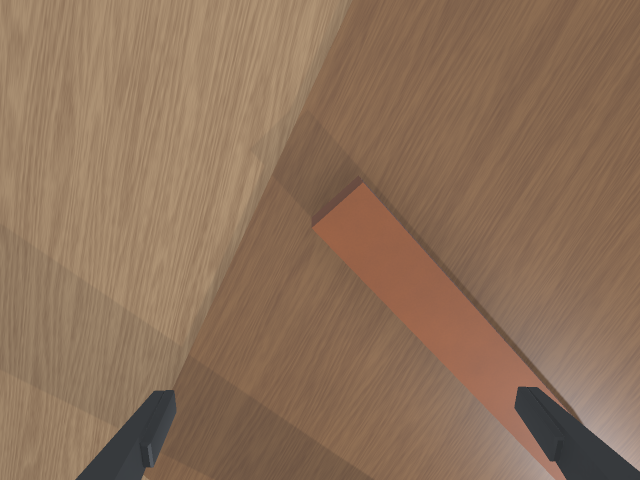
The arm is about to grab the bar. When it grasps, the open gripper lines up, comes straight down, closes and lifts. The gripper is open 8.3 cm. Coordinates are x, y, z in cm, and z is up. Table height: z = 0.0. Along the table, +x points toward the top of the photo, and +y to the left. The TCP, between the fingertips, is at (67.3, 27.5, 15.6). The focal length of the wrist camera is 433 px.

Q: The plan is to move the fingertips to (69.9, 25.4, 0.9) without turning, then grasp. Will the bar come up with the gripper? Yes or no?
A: No

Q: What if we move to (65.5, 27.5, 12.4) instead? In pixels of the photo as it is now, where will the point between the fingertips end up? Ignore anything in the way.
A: (337, 379)

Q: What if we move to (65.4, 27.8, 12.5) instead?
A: (327, 381)

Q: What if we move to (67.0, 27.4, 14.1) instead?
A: (345, 368)

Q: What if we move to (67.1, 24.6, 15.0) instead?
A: (454, 385)

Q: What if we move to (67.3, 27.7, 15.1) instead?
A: (335, 385)

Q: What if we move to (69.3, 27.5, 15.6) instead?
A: (349, 325)

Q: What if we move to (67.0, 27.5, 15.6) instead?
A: (347, 408)
